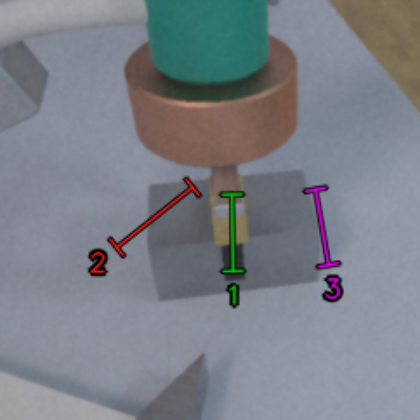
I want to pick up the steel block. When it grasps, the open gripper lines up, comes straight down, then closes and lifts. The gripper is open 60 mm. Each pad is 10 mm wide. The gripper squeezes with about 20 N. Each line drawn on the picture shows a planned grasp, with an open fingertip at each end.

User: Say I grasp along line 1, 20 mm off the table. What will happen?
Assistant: It's held firmly, and lifts cleanly.
